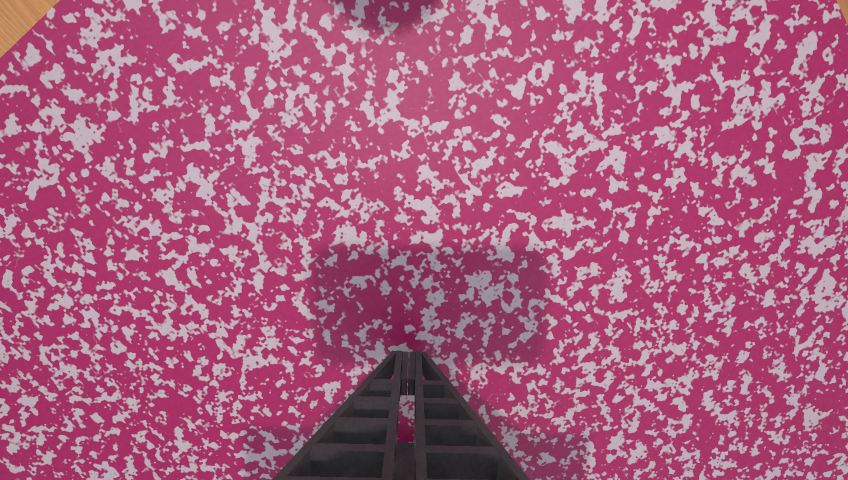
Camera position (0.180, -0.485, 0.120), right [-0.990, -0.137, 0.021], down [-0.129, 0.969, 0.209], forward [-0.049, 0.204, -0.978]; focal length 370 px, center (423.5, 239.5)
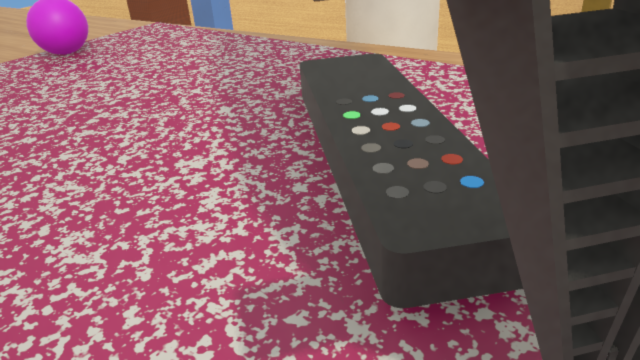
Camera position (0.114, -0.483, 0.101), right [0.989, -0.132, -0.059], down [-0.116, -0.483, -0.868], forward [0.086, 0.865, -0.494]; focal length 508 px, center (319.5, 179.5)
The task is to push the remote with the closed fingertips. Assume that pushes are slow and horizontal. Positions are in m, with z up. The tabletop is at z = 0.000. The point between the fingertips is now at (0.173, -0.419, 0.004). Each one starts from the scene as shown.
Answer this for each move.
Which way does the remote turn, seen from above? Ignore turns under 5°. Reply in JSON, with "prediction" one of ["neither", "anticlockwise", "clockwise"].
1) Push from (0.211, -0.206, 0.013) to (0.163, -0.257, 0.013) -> {"prediction": "anticlockwise"}
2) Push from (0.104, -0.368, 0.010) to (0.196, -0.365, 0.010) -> {"prediction": "anticlockwise"}
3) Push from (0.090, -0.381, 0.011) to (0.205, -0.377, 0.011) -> {"prediction": "anticlockwise"}
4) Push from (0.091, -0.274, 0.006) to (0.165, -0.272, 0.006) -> {"prediction": "clockwise"}
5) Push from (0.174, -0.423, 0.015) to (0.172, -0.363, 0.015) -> {"prediction": "neither"}
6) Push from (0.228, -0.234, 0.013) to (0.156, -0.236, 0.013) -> {"prediction": "anticlockwise"}
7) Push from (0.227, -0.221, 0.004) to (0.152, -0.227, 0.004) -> {"prediction": "anticlockwise"}
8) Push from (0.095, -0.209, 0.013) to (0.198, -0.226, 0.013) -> {"prediction": "clockwise"}
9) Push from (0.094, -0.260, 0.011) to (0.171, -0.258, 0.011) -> {"prediction": "clockwise"}
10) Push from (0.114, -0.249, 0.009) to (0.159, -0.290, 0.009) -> {"prediction": "clockwise"}
